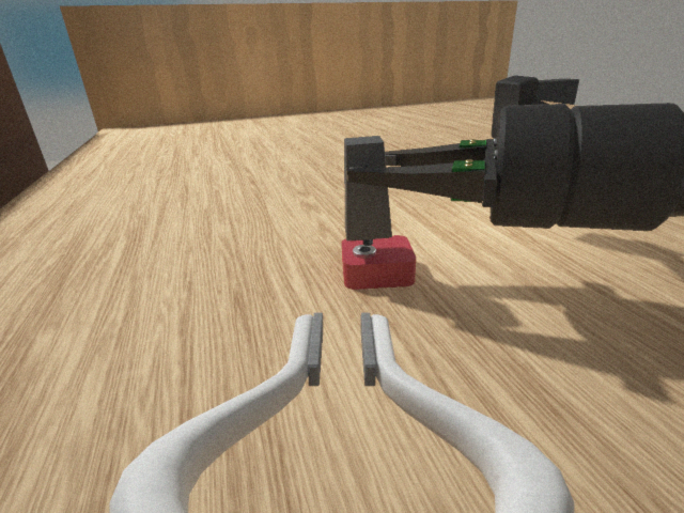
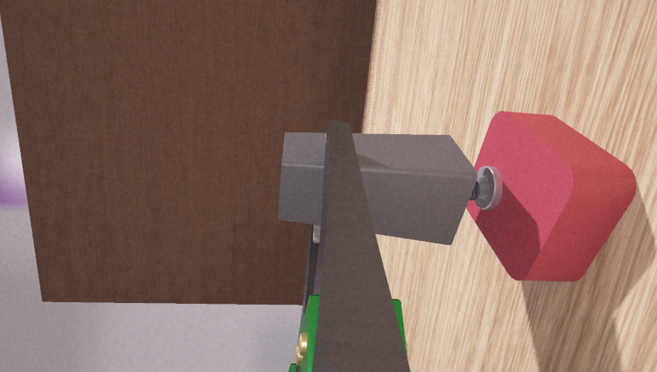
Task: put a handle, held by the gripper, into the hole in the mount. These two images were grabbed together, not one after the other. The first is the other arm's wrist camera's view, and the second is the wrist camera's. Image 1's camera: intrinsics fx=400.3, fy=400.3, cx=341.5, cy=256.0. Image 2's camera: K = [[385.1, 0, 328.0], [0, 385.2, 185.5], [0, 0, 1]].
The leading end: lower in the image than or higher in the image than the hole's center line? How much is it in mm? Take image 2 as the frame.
Lower, 1.3 mm

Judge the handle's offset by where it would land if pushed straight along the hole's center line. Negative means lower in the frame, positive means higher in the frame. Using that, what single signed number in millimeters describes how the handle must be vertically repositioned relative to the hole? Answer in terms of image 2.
+1.3 mm

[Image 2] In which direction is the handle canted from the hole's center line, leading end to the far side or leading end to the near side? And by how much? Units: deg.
Near side, 1°

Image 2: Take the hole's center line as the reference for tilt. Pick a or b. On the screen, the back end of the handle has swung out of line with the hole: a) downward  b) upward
b
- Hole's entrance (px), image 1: (364, 249)
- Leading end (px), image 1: (368, 243)
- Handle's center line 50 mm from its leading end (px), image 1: (365, 177)
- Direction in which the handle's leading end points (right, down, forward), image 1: [0.07, 0.89, 0.45]
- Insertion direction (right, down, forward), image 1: [0.04, 0.89, 0.46]
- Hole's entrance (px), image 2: (482, 187)
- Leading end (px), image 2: (475, 190)
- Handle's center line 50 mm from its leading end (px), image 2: (349, 180)
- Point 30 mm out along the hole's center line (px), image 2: (410, 183)
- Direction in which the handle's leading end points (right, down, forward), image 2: [0.99, 0.08, 0.11]
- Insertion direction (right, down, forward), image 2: [0.99, 0.05, 0.13]
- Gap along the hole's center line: 4.3 mm
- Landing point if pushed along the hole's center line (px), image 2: (485, 191)
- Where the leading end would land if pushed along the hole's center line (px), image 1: (368, 248)

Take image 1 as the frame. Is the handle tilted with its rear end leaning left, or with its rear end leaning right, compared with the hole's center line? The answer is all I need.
Left

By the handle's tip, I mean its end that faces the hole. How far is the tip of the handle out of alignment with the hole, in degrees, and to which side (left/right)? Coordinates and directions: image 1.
2 degrees, right
